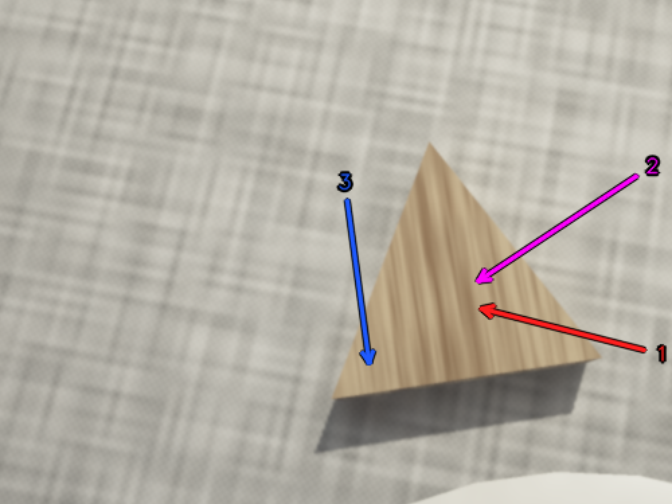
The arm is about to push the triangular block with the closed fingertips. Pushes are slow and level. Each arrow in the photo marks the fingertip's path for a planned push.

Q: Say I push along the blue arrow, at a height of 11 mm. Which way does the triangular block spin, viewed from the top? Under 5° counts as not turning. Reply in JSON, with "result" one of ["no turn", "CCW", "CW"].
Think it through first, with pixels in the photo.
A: The push goes from (347, 200) to (369, 362).
In the photo, it goes mostly down.
The center of mass is at (452, 301).
The push's line passes left of the center of mass.
Pushing down, left of the center of mass, turns it counterclockwise.
Answer: {"result": "CCW"}
